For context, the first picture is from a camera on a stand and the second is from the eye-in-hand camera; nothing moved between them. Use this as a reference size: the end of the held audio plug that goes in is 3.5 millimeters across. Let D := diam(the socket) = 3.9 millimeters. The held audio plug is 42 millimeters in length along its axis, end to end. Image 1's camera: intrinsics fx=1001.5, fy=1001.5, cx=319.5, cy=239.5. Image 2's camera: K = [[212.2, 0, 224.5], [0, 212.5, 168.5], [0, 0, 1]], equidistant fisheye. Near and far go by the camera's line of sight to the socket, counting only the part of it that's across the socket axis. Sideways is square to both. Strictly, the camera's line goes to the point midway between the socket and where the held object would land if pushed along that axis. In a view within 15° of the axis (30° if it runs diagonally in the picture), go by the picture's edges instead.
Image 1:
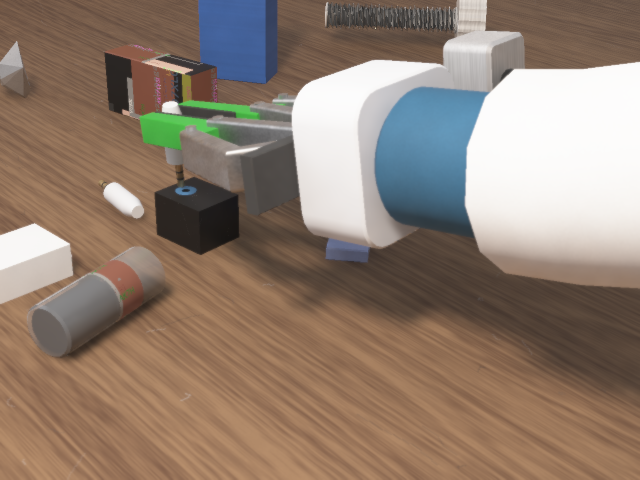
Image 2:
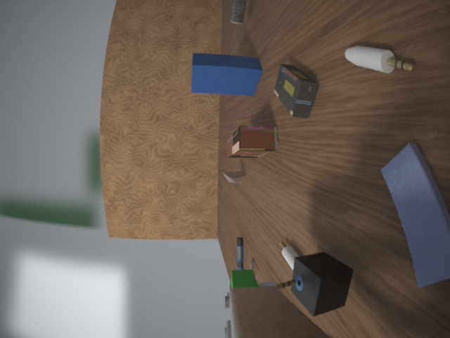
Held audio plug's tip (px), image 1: (181, 186)
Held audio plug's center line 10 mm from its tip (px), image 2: (279, 286)
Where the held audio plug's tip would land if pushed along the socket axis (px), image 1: (181, 189)
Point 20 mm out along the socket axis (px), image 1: (184, 150)
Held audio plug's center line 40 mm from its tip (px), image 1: (170, 107)
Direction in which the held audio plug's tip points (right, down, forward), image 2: [0.98, -0.11, 0.16]
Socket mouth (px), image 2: (299, 283)
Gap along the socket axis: 0.13 cm
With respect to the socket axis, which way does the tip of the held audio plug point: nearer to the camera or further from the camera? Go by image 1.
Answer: Further
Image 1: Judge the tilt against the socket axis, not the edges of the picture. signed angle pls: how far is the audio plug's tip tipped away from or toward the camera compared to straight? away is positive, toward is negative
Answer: +5°
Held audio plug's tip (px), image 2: (295, 281)
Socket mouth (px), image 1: (185, 190)
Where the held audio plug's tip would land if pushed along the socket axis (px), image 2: (297, 281)
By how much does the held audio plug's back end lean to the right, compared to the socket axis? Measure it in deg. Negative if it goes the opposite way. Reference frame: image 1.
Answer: -5
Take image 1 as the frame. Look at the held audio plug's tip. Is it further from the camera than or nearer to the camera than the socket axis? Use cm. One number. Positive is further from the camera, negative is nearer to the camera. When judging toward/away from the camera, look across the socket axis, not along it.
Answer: 0.19
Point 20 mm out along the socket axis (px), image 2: (267, 288)
